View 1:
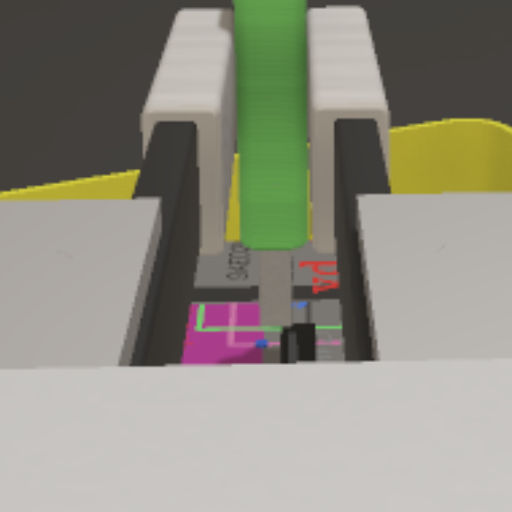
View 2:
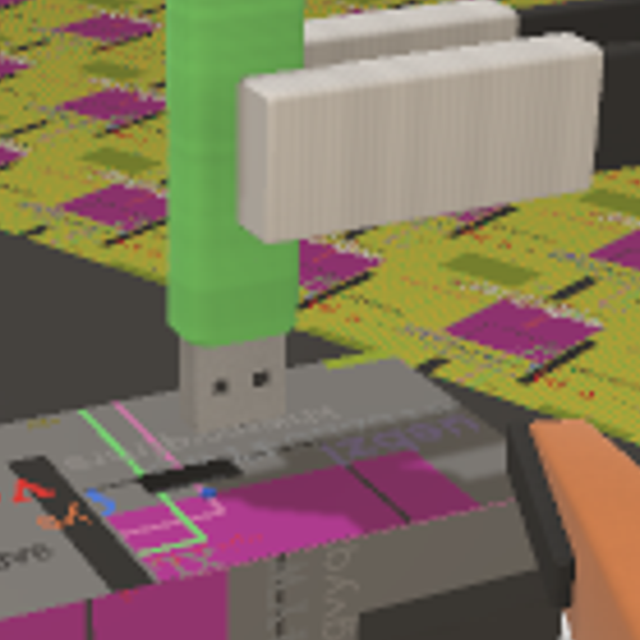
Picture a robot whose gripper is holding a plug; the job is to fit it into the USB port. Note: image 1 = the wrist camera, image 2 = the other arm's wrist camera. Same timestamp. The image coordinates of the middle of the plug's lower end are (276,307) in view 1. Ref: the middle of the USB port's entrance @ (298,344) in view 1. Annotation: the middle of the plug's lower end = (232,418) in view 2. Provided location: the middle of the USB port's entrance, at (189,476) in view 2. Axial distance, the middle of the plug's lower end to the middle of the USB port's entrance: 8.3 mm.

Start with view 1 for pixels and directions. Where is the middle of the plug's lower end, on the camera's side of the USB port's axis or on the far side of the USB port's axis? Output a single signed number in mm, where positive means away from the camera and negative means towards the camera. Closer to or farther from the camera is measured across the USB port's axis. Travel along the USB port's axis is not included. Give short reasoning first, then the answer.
View 1: tip at (276,307), USB port at (298,344)
View 2: tip at (232,418), USB port at (189,476)
Let g be the gap along the axis, d the offset away from view 1's camera, and s the offset to the right in view 1
s ≈ -3.1 mm
In view 1 it looks 5.1 mm out along the axis: 0.88 g + 0.48 d = 5.1
In view 2 it looks 5.3 mm across the axis (right is positive): -0.91 d - 0.42 s = 5.3
Solving: g = 8.2 mm, d = -4.4 mm
Answer: -4.4
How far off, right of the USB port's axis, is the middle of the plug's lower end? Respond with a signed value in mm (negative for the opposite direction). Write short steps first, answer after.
Tip at (276,307), USB port at (298,344)
Gap along the axis ≈ 8.3 mm
Pushed straight in, it lands at (277,359)
Its miss has a component of 21.4 px left
Scale that way ≈ 6.85 px/mm
Offset = 21.4 / 6.85 = 3.1 mm
Answer: -3.1
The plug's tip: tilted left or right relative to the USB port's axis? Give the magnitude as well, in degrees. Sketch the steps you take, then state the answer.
Tip at (276,307)
30 mm back along its center line: (272,108)
If it were straight, that would be at (272,108)
The difference has a component of 0.0 px left
At about 7.32 px/mm, that's 0.0 / 7.32 = 0.0 mm
Its top leans asin(0.0 / 30) = 0° that way
Answer: 0°
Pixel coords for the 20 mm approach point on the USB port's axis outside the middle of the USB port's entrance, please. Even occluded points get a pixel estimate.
(296,218)
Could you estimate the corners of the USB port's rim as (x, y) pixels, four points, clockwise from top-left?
(281,323), (315,323), (317,366), (280,366)
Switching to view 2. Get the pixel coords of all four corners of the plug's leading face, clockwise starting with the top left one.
(179,420), (269,402), (285,417), (195,435)
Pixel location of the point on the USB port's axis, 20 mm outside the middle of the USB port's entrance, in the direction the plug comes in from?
(188,325)
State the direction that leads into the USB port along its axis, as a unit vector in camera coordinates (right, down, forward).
[0.00, 0.88, 0.48]
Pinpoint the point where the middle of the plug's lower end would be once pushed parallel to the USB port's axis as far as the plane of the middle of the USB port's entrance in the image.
(232,479)
